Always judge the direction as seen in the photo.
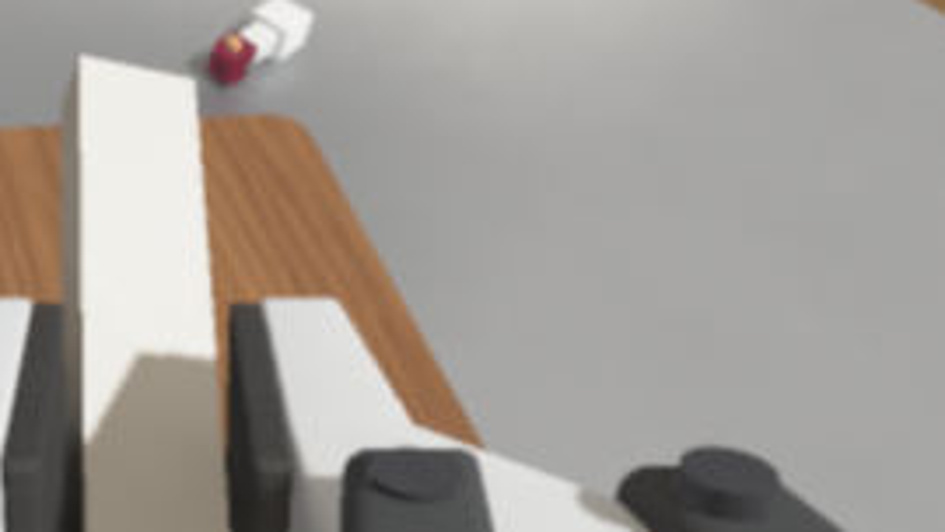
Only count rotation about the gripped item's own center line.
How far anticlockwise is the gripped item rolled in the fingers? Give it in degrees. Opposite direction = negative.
-19
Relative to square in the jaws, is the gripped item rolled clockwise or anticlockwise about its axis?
clockwise
